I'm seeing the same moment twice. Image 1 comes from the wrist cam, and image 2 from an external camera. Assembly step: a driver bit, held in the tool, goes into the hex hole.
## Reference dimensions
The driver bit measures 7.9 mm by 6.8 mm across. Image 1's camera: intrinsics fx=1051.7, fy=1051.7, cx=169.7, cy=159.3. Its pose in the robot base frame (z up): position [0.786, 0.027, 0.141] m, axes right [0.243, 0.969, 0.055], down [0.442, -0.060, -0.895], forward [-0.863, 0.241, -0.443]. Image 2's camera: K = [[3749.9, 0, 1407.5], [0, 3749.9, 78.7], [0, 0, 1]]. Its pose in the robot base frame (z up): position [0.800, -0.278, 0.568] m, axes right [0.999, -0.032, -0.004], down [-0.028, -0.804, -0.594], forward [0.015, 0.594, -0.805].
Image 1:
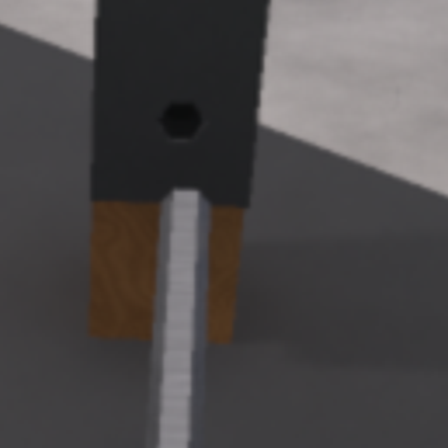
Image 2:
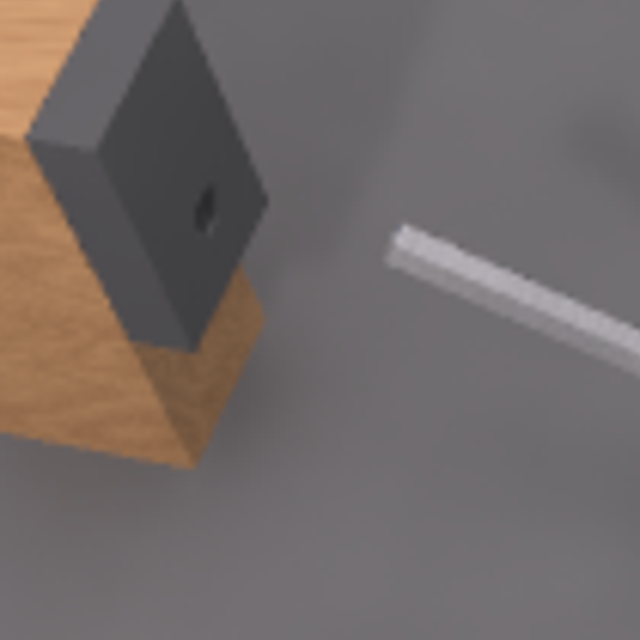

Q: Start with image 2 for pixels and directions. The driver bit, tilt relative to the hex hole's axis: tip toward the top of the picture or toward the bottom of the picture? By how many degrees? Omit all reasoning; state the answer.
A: up, 14 degrees

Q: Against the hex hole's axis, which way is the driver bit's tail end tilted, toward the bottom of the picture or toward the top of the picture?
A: down

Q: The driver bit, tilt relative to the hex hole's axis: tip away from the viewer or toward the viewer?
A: toward

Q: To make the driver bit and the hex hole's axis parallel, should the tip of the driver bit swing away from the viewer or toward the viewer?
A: away
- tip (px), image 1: (185, 200)
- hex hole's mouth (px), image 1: (181, 122)
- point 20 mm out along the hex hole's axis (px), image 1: (182, 170)
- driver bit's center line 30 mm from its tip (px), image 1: (177, 368)
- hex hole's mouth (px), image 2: (208, 210)
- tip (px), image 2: (391, 240)
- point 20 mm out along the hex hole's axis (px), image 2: (322, 231)
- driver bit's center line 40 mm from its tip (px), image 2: (616, 341)
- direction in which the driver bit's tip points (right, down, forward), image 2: [-0.88, -0.43, -0.22]
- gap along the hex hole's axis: 32.0 mm
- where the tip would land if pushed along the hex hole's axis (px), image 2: (208, 207)
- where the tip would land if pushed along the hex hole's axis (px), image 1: (183, 120)

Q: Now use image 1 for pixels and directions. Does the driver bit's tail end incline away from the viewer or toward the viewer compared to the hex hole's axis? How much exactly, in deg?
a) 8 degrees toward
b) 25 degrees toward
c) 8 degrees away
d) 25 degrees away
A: d
